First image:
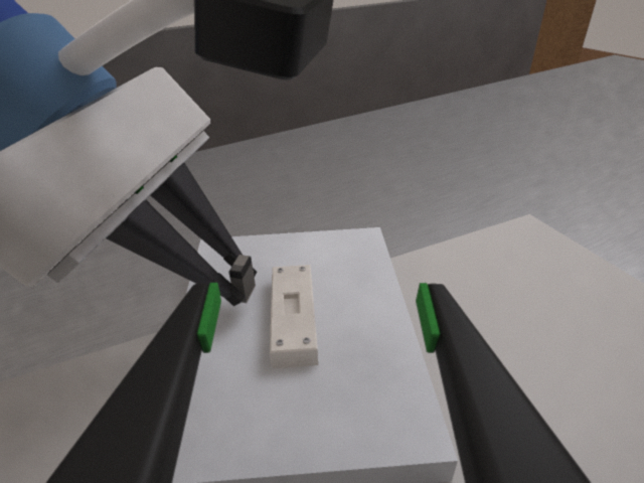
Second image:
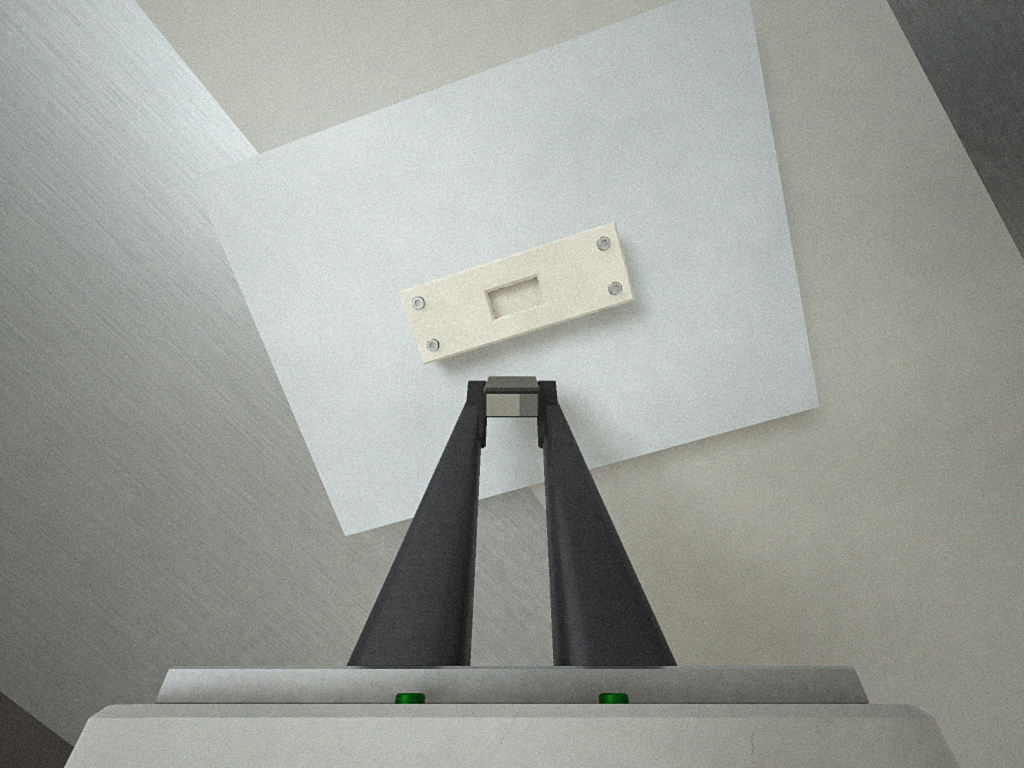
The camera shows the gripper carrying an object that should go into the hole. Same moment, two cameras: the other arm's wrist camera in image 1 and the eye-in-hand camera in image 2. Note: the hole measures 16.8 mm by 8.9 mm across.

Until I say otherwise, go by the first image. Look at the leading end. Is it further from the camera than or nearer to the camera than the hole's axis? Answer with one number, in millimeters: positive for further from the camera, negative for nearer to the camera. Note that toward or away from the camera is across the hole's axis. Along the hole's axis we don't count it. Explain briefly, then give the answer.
Leading end at (245,294), hole at (291,302)
Gap along the axis ≈ 0.4 mm
Pushed straight in, it lands at (245,294)
Its miss has a component of 14.5 px further from the camera
Scale that way ≈ 1.13 px/mm
Offset = 14.5 / 1.13 = 12.8 mm
Final answer: 12.8
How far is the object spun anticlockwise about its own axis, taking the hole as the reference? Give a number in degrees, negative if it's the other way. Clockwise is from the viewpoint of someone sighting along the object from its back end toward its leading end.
-17
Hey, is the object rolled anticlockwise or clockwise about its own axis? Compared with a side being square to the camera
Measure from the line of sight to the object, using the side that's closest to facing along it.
clockwise
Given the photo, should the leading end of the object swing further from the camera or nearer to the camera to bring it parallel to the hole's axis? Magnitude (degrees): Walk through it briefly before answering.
Leading end at (245,294)
20 mm back along its center line: (241,269)
If it were straight, that would be at (241,268)
The difference has a component of 0.7 px nearer to the camera
At about 1.06 px/mm, that's 0.7 / 1.06 = 0.7 mm
Its back end leans asin(0.7 / 20) = 2° that way, so its leading end points further from the camera
Final answer: 2 deg nearer
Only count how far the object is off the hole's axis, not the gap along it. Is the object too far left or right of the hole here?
left
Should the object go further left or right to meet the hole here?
right
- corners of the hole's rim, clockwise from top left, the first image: (283,293), (298,292), (299,312), (283,313)
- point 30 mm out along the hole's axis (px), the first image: (287,262)
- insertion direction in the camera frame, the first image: [0.03, 0.82, 0.58]
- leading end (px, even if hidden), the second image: (512,386)
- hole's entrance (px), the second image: (516,298)
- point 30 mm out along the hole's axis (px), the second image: (513,298)
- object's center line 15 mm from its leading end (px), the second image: (512,396)
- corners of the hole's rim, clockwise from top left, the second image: (486,292), (537,276), (545,303), (495,319)
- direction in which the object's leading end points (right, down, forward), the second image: [0.00, -0.19, 0.98]
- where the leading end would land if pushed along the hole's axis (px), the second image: (512,386)
